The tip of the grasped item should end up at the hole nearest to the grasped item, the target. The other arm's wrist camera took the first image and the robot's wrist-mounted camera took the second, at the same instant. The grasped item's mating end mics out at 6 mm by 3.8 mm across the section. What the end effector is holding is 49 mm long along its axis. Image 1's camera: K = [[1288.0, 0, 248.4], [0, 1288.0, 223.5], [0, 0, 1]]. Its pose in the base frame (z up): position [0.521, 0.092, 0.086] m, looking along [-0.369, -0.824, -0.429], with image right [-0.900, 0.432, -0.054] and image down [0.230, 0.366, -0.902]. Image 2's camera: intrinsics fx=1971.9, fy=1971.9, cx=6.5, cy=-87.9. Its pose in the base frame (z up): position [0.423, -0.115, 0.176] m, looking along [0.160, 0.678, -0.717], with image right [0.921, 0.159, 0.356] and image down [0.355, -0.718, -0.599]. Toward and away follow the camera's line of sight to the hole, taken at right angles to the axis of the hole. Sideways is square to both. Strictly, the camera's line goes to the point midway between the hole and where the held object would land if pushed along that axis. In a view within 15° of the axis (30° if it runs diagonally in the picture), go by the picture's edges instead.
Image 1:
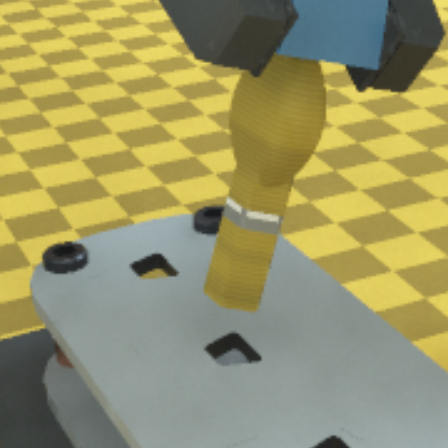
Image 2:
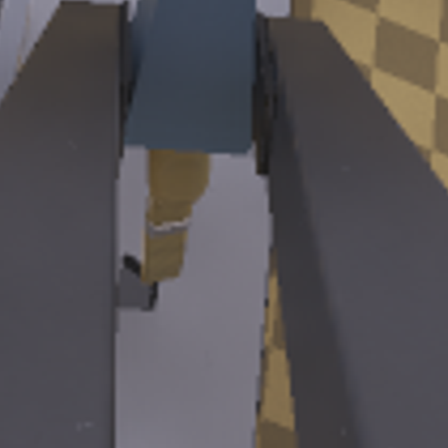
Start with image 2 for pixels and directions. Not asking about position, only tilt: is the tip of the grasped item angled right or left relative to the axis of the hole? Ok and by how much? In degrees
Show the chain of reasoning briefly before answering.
Tip at [161, 259]
30 mm back along its center line: [191, 63]
If it were straight, that would be at [307, 91]
The difference has a component of 105.9 px left
At about 11.96 px/mm, that's 105.9 / 11.96 = 8.9 mm
Its top leans asin(8.9 / 30) = 17° that way, so its tip points right
Final answer: 17° right
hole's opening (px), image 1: [230, 350]
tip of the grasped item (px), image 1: [227, 299]
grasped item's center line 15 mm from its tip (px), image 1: [266, 151]
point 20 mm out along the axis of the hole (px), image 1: [217, 162]
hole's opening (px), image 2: [138, 286]
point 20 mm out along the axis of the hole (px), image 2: [227, 183]
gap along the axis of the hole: 5.7 mm
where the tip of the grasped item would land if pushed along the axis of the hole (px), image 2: [137, 287]
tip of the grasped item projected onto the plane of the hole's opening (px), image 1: [230, 350]
